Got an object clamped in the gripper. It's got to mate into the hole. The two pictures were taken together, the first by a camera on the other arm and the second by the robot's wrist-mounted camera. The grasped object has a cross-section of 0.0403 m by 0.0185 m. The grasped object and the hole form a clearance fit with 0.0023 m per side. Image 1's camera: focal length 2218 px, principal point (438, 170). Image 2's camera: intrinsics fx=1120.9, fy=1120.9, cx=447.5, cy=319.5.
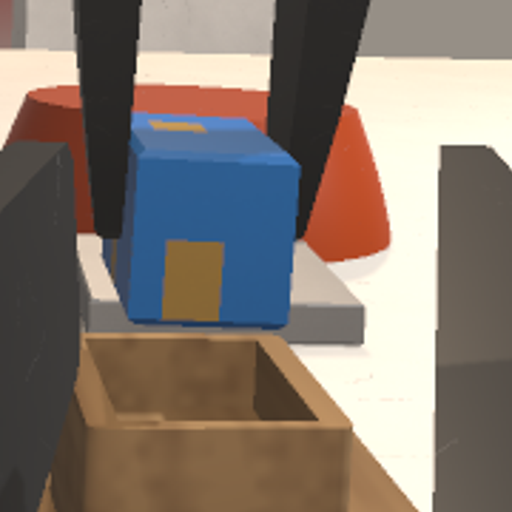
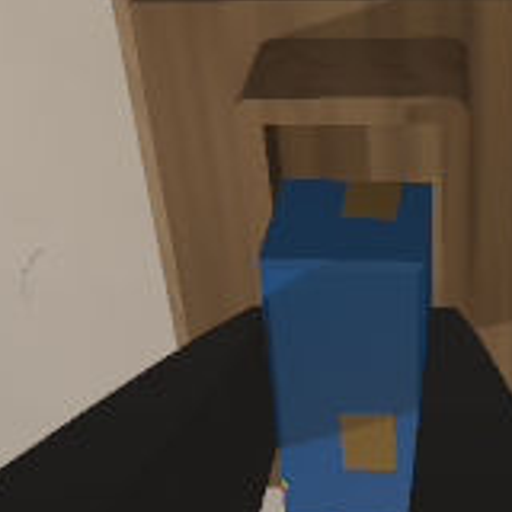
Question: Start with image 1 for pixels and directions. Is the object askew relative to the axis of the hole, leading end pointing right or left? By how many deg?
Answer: Left, 1 degree
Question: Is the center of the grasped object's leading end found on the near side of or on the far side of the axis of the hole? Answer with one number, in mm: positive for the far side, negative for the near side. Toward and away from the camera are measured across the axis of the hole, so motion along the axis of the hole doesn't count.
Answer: 0
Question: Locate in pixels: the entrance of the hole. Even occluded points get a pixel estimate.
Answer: (193, 376)
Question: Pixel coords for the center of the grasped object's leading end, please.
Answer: (188, 295)
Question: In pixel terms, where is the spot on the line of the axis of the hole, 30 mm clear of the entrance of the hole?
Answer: (204, 136)
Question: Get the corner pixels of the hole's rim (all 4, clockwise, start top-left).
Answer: (83, 338), (256, 339), (319, 420), (118, 420)
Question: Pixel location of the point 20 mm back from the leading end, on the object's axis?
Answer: (199, 134)
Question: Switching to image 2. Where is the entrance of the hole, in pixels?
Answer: (361, 269)
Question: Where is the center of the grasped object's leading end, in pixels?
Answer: (364, 310)
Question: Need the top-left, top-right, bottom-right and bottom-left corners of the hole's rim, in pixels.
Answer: (262, 125), (440, 123), (445, 392), (294, 393)
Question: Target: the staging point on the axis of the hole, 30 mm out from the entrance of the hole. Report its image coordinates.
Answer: (343, 404)
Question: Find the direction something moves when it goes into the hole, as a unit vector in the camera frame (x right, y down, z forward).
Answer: [0.01, -0.58, 0.82]
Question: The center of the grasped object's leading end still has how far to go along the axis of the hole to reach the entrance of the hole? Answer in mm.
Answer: 10 mm
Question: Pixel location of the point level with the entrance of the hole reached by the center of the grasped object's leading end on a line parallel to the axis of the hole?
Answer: (369, 269)
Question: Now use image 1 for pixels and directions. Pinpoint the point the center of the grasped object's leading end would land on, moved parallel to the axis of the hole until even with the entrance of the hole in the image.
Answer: (184, 376)
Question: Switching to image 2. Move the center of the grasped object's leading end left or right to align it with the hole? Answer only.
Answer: Left
